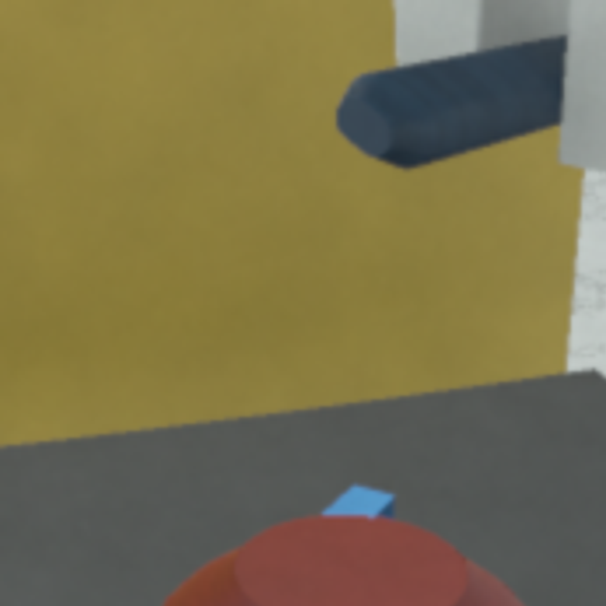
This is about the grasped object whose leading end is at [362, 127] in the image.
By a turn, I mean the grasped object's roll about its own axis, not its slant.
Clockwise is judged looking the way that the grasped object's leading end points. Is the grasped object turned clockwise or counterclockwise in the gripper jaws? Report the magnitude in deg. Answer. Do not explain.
26 degrees counterclockwise
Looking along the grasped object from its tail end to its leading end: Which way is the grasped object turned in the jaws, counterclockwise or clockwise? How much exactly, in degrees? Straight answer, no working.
26 degrees counterclockwise
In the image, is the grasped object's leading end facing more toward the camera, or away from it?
toward
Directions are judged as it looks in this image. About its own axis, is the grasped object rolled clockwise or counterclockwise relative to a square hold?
clockwise
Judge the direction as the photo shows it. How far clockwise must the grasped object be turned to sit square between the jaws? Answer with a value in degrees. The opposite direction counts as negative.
-26
